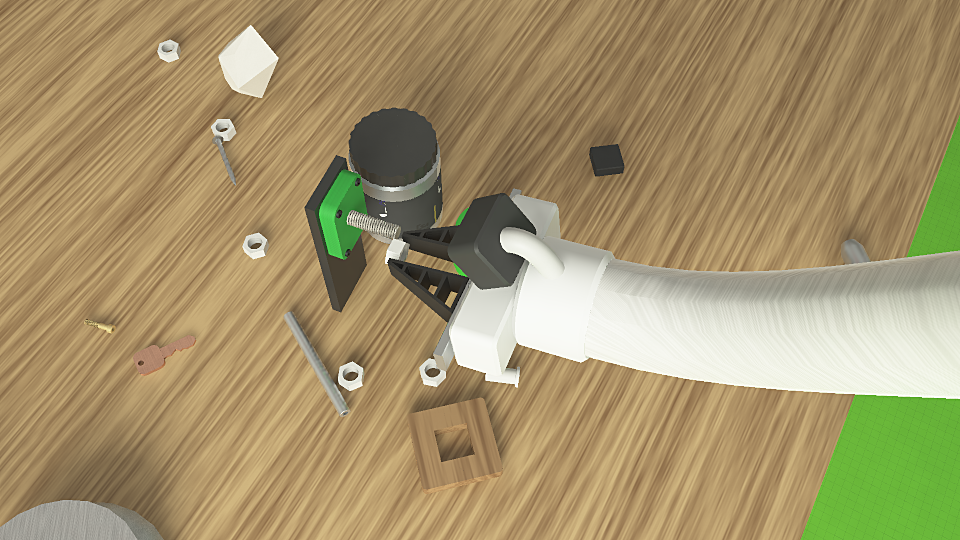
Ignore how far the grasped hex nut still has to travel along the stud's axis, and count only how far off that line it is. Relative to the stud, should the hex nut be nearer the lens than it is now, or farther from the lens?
Farther
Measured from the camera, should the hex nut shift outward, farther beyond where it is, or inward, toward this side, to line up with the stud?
Outward
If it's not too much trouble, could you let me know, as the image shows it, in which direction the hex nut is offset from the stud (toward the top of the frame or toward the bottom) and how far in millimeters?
Toward the bottom of the frame, 11.8 mm
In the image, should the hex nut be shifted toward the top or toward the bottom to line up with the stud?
Toward the top
